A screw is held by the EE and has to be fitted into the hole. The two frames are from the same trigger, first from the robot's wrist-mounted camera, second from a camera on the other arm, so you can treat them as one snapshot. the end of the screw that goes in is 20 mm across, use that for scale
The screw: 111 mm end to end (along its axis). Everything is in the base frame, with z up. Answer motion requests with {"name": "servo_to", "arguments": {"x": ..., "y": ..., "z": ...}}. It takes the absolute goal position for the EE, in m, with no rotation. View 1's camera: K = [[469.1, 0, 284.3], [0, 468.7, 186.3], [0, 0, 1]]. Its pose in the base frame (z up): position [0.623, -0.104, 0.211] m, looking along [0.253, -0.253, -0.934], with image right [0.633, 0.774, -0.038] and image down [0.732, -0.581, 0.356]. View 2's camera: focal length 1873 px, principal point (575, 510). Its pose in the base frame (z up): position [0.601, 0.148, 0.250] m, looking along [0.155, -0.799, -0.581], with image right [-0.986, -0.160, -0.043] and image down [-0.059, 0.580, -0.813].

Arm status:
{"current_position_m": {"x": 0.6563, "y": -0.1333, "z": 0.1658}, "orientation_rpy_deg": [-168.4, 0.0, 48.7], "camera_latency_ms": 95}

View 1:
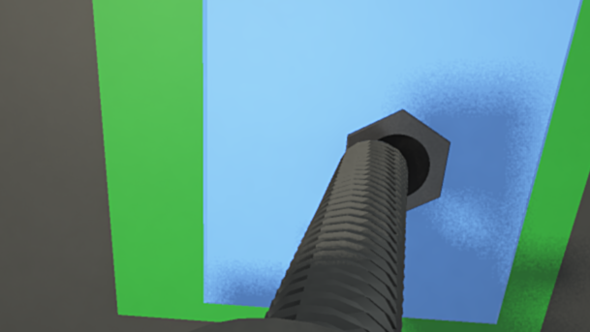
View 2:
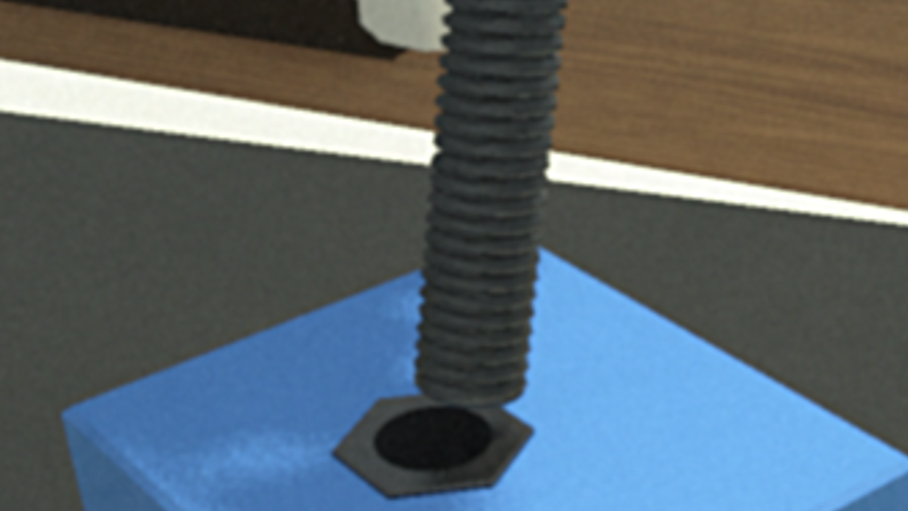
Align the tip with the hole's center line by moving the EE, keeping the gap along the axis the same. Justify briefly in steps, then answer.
Now at {"x": 0.6563, "y": -0.1333, "z": 0.1658}
Move by {"x": 0.0057, "y": 0.0055, "z": 0.0000}
x: 0.6563 + 0.0057 = 0.6620
y: -0.1333 + 0.0055 = -0.1278
z: 0.1658 + 0.0000 = 0.1658
So: {"name": "servo_to", "arguments": {"x": 0.6620, "y": -0.1278, "z": 0.1658}}
